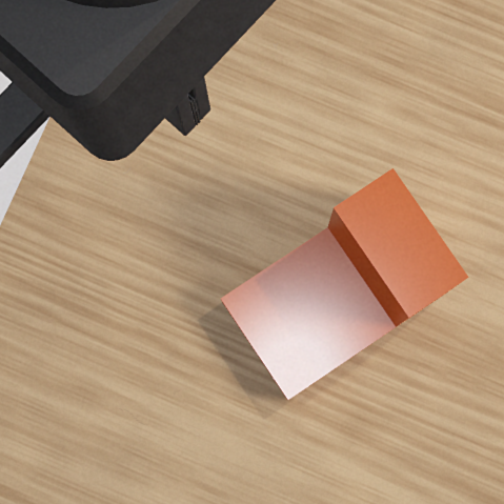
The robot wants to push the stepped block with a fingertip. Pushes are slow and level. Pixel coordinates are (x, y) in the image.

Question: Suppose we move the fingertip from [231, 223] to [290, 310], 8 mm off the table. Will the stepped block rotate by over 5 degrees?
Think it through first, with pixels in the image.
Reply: In the image, it goes mostly down.
The center of mass is at [363, 274]. Projected to the push's height, it's at [360, 279].
The push's line passes left of the center of mass.
Pushing down, left of the center of mass, turns it counterclockwise.
Answer: Yes.
